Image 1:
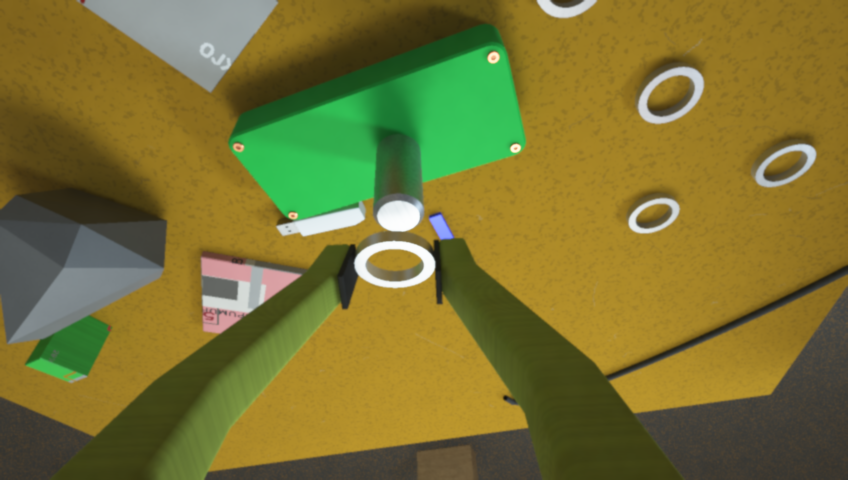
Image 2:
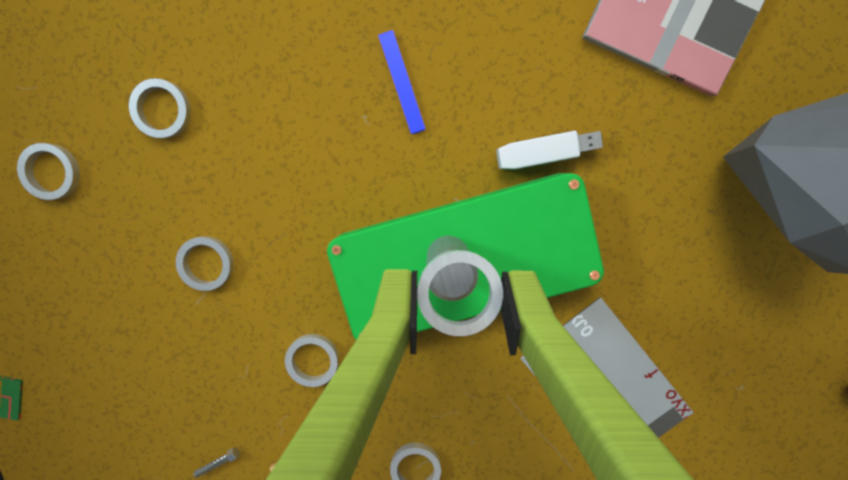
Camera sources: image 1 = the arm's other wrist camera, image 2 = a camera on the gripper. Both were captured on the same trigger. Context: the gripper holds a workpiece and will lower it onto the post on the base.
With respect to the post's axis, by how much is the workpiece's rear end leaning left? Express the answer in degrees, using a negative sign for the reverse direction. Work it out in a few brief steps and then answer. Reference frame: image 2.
Leading end at (458, 291)
10 mm back along its center line: (461, 296)
If it were straight, that would be at (460, 299)
The difference has a component of 0.5 px right
At about 3.13 px/mm, that's 0.5 / 3.13 = 0.2 mm
Its rear end leans asin(0.2 / 10) = 1° that way, so its leading end points left
Answer: -1

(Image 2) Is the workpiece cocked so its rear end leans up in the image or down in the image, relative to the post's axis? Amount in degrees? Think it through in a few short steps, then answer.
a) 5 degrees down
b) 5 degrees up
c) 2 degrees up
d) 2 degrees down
Leading end at (458, 291)
10 mm back along its center line: (461, 296)
If it were straight, that would be at (460, 299)
The difference has a component of 2.7 px up in the image
At about 3.03 px/mm, that's 2.7 / 3.03 = 0.9 mm
Its rear end leans asin(0.9 / 10) = 5° that way, so its leading end points down in the image
Answer: b
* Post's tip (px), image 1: (398, 216)
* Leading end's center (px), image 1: (395, 254)
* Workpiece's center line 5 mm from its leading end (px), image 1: (394, 265)
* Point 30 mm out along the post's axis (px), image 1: (398, 276)
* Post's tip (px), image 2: (452, 277)
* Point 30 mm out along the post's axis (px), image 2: (457, 299)
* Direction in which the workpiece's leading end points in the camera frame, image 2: [0.00, -0.06, 1.00]
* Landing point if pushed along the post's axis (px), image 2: (455, 277)
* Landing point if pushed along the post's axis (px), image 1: (395, 216)

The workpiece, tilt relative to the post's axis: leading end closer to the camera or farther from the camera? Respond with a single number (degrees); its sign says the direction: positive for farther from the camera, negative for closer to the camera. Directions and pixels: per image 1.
-5
